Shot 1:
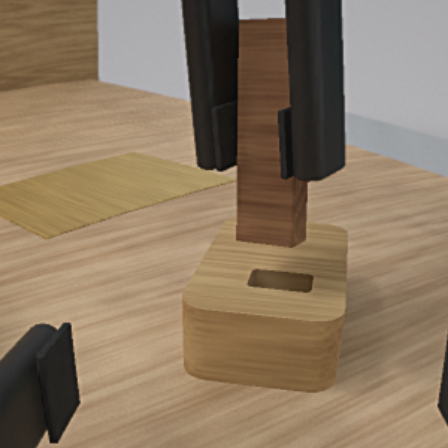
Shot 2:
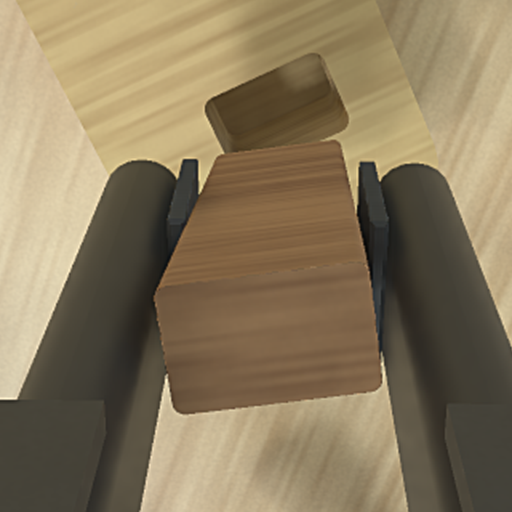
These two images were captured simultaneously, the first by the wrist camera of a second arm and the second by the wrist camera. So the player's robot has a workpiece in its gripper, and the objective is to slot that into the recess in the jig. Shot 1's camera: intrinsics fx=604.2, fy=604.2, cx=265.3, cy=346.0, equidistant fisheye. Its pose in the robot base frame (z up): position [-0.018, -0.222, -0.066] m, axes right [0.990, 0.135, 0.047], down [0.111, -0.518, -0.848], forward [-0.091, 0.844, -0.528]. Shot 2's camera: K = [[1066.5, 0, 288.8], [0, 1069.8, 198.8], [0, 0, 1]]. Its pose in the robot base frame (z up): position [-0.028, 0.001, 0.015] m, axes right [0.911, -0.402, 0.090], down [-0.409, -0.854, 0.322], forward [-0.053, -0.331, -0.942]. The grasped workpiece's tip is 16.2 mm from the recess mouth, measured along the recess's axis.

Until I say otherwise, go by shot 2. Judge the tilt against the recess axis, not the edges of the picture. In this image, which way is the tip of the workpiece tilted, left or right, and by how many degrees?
Right, 4 degrees

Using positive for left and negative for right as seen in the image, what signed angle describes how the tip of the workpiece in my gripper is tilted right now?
-4°

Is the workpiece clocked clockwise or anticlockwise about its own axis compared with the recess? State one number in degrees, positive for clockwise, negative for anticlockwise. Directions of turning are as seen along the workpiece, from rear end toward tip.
+16

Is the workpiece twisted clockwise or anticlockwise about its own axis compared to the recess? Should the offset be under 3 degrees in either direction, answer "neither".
Clockwise

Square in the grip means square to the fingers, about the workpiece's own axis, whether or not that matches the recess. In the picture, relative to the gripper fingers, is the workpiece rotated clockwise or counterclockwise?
It's rotated counterclockwise.

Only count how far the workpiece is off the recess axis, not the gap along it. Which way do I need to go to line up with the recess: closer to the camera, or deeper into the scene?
Closer to the camera.

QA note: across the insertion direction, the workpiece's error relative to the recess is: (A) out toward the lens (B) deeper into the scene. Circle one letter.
B

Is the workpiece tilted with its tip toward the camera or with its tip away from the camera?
It's tilted 8° with its tip away from the camera.

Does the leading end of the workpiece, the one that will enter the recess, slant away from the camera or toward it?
away
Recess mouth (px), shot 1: [280, 280]
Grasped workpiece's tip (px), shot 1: [271, 240]
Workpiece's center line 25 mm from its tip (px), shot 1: [273, 159]
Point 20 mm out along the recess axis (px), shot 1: [284, 223]
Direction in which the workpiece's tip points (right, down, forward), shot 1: [-0.02, 0.92, 0.39]
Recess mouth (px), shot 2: [277, 114]
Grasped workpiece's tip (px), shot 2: [282, 186]
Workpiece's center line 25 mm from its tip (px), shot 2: [279, 226]
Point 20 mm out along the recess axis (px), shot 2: [288, 149]
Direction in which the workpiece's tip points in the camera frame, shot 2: [0.01, -0.21, 0.98]
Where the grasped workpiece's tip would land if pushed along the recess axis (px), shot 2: [274, 155]
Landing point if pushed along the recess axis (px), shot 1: [268, 287]
